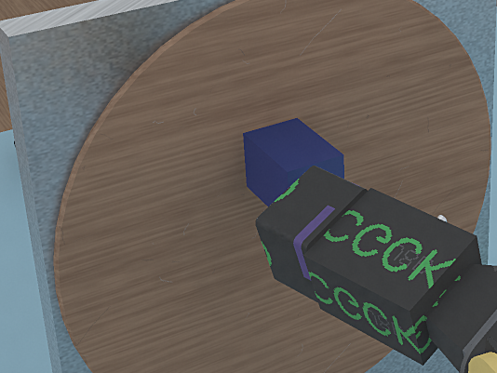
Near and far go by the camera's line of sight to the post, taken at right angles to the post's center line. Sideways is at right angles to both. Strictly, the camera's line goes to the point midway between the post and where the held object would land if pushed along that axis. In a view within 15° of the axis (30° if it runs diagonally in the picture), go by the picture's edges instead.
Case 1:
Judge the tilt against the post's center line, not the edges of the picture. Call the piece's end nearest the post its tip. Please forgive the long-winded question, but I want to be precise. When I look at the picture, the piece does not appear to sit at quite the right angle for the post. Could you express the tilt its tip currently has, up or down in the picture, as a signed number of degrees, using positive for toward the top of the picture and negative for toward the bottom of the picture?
-13°

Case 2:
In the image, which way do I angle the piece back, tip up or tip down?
Tip up

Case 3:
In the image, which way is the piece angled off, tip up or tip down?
Tip down

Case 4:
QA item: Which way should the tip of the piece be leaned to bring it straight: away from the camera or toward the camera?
The tip should be leaned 12° away from the camera.

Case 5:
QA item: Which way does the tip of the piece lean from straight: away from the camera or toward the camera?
The tip leans 12° toward the camera.

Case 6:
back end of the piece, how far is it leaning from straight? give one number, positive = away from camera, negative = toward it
+12°

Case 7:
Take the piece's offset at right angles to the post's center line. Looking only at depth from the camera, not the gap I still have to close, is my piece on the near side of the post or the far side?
It's on the near side.

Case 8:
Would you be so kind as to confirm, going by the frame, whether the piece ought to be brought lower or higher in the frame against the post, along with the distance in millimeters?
Higher, 9 mm

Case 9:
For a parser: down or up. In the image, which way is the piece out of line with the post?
down

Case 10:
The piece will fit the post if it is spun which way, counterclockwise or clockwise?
clockwise

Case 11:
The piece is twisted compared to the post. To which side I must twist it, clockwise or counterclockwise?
Clockwise
